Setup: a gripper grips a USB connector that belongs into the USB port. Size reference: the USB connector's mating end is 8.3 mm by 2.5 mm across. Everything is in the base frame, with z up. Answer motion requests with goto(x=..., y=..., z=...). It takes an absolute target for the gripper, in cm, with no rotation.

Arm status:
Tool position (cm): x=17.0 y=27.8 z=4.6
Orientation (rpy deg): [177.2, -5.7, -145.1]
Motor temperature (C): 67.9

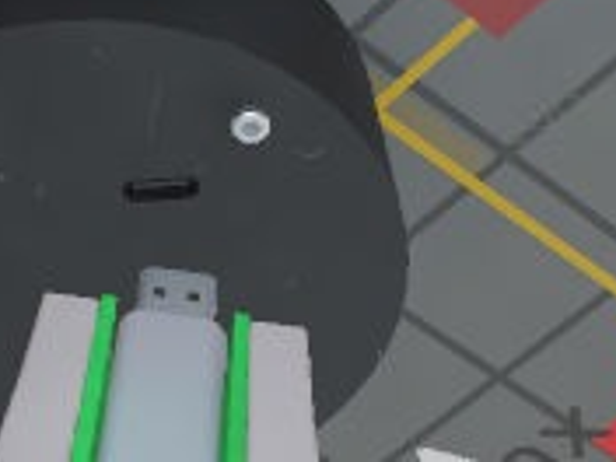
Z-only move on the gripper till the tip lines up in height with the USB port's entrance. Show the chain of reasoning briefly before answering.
Now at x=17.0 y=27.8 z=4.6
Move by x=0.0 y=0.0 z=-1.0
x: 17.0 + 0.0 = 17.0
y: 27.8 + 0.0 = 27.8
z: 4.6 - 1.0 = 3.6
Answer: goto(x=17.0, y=27.8, z=3.6)

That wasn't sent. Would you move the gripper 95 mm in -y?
goto(x=17.0, y=18.3, z=4.6)

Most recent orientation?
[177.2, -5.7, -145.1]
